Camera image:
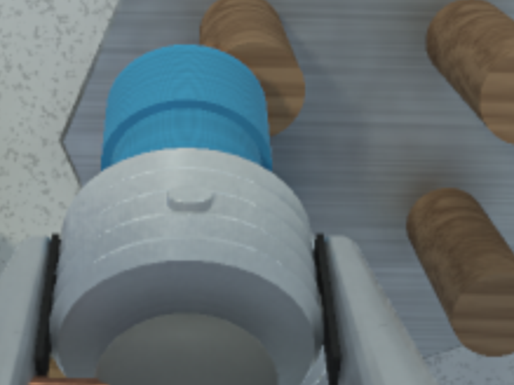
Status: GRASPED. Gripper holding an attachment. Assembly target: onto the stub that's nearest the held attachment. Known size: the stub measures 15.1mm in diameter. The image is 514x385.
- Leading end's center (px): x=186, y=110
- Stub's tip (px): x=254, y=91
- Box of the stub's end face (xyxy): [203, 42, 305, 139]
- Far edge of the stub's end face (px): x=259, y=139
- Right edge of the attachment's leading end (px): x=265, y=103
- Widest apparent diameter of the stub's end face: 102 px
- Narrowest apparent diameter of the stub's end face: 97 px
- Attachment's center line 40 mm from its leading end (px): x=186, y=323
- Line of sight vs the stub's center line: 17°
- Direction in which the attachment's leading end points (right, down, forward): [0.00, -0.63, 0.78]
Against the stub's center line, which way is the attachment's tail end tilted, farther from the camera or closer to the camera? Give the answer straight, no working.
Farther
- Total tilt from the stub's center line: 19°
